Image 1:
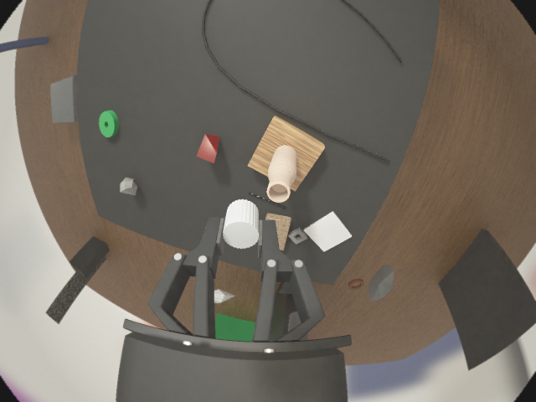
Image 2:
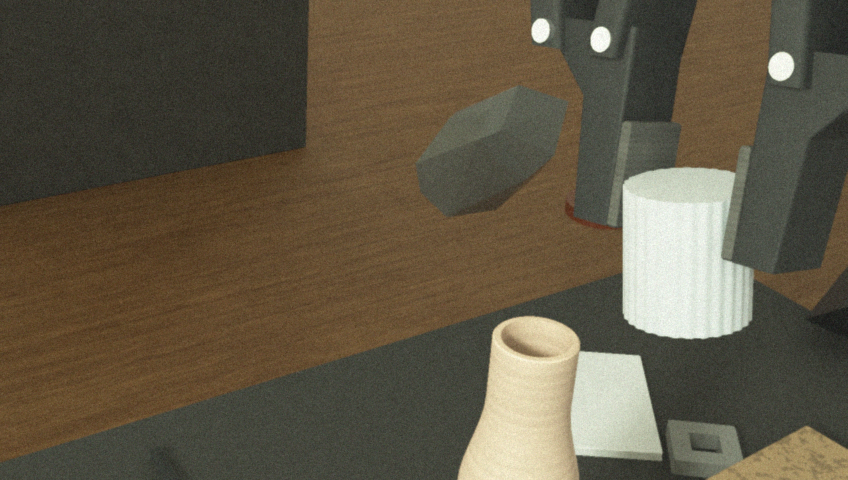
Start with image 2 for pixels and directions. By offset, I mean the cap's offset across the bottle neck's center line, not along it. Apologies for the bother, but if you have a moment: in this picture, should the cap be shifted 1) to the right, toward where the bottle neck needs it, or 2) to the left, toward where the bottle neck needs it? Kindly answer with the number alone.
2
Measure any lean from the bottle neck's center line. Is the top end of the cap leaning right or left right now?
Left
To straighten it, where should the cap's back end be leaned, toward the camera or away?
It should be leaned toward the camera.
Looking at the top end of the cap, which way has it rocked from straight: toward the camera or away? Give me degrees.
Away from the camera, 7°
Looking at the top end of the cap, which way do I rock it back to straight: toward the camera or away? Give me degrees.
Toward the camera, 7°
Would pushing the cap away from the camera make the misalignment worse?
No
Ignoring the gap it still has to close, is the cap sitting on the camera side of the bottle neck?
Yes
